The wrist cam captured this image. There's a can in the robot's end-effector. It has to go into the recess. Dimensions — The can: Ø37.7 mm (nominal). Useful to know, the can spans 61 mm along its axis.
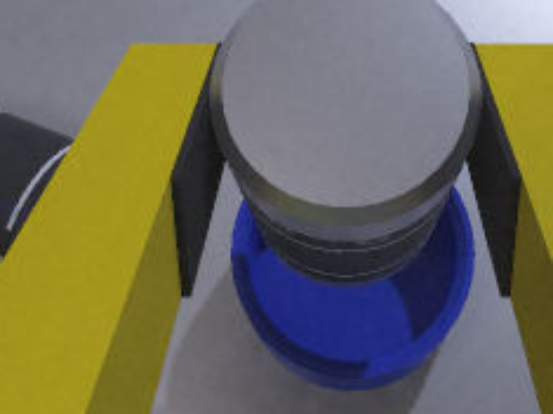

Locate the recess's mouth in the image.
(352, 244)

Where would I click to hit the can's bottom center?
(346, 191)

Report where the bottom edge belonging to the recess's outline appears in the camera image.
(353, 359)

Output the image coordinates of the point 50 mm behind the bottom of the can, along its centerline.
(345, 109)

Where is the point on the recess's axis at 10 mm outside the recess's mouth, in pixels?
(353, 232)

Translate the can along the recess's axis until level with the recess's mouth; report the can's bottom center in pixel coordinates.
(346, 218)

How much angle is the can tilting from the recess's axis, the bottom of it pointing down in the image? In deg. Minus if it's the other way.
-4

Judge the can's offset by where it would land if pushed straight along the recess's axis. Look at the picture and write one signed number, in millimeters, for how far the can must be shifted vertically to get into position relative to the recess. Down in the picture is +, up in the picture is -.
+5.7 mm

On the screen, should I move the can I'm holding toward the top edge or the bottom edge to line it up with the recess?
bottom
